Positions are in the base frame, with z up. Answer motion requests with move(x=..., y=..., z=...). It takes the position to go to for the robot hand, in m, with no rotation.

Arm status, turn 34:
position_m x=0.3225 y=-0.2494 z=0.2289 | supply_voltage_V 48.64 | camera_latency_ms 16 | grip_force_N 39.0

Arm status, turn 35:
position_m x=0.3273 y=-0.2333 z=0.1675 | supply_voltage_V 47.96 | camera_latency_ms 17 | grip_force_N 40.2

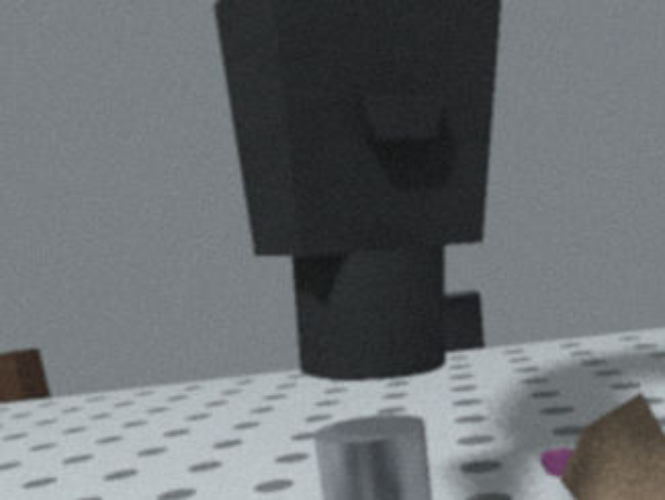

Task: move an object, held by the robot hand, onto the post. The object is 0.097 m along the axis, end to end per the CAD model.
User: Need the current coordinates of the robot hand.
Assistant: x=0.3273 y=-0.2333 z=0.1675

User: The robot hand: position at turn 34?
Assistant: x=0.3225 y=-0.2494 z=0.2289
